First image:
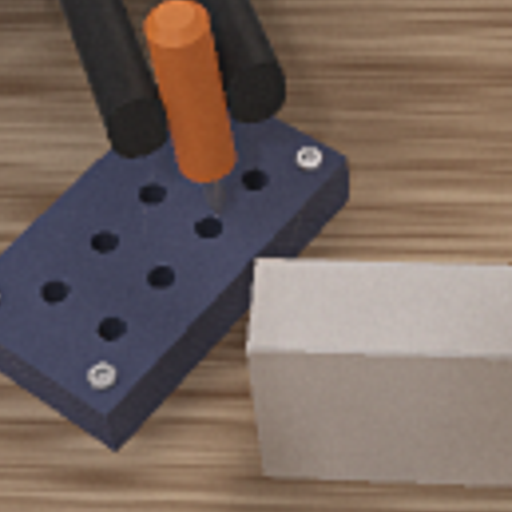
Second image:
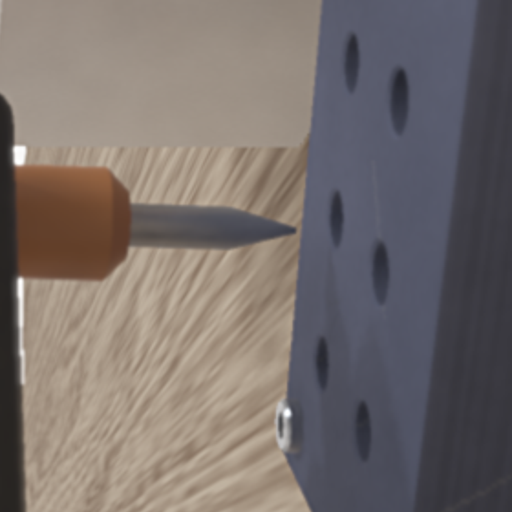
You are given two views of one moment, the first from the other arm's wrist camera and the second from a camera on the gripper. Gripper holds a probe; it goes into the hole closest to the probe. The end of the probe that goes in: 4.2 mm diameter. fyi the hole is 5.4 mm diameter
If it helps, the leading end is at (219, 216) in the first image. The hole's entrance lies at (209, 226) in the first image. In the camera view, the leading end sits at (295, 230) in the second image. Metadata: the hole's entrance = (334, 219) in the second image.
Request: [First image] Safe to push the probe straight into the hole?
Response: No. Swing the probe's rear end 3 degrees right, pivoting on its leading end. Shift the probe 2.4 mm left. Then slide it straight in.
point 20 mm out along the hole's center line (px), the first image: (198, 162)
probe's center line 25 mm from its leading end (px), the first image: (201, 135)
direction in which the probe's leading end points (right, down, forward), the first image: [0.12, 0.58, 0.81]
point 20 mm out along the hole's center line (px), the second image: (116, 218)
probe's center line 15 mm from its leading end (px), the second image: (135, 225)
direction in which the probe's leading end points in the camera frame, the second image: [1.00, 0.03, -0.02]
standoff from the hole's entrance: 3.0 mm
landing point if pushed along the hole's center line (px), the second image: (328, 230)
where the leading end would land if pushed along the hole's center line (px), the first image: (221, 225)

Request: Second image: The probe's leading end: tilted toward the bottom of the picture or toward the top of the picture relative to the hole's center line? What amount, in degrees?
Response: 2 degrees down

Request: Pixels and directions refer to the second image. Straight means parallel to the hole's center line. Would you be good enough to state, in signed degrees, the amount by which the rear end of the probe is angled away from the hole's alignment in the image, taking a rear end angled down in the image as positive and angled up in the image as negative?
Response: -2°

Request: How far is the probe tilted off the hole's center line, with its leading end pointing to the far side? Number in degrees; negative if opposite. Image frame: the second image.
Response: 2
